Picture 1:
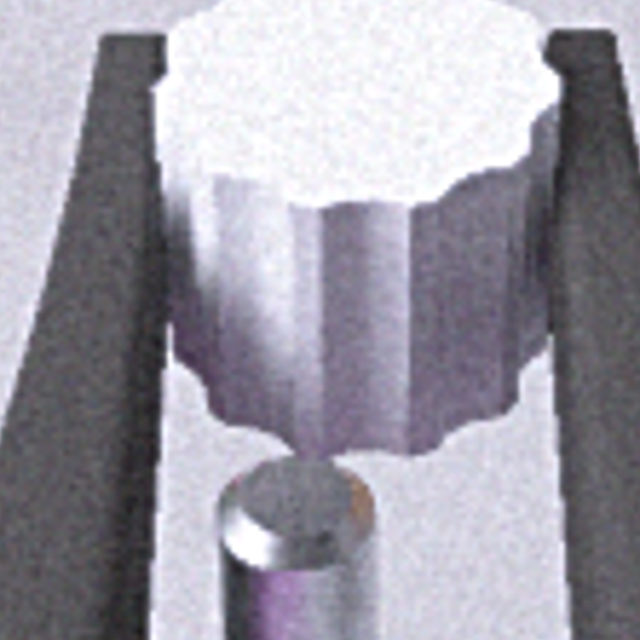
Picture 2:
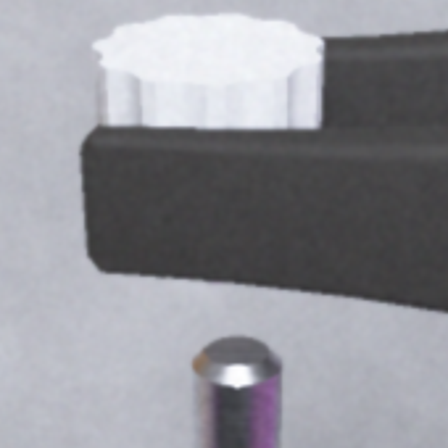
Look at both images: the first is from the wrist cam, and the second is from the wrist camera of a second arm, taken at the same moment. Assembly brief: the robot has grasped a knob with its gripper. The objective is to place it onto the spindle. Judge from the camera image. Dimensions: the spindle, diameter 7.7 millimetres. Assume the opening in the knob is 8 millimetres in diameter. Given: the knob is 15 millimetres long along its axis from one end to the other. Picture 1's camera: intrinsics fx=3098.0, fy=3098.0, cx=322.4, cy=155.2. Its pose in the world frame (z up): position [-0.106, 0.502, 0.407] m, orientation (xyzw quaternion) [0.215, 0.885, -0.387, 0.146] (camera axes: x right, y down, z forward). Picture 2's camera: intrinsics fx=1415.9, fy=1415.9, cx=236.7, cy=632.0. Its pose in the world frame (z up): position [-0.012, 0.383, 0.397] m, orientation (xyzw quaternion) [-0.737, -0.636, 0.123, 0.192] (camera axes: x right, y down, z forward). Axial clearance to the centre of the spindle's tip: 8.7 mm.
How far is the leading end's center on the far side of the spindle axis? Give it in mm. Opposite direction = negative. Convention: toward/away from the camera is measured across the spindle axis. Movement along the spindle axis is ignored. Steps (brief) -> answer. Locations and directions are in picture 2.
Picture 2: leading end at (211,236), spindle at (237,351)
Picture 1: leading end at (358,327), spindle at (295,495)
Let g be the gap along the axis, d the offset away from picture 2's camera, and s the offset to the right in picture 2
s ≈ -2.1 mm
In picture 2 it looks 9.2 mm out along the axis: 0.89 g + 0.46 d = 9.2
In picture 1 it looks 3.1 mm across the axis (right is positive): 1.0 d + 0.08 s = 3.1
Solving: g = 8.6 mm, d = 3.3 mm
=> 3.3
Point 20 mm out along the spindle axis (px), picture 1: (288,176)
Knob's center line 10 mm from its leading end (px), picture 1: (357,162)
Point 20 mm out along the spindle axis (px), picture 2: (237,110)
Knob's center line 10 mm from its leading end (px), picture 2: (209,113)
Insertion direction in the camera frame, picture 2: [0.00, 0.78, 0.63]
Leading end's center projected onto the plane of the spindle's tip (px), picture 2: (212,333)
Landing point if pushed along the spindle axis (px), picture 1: (359,458)
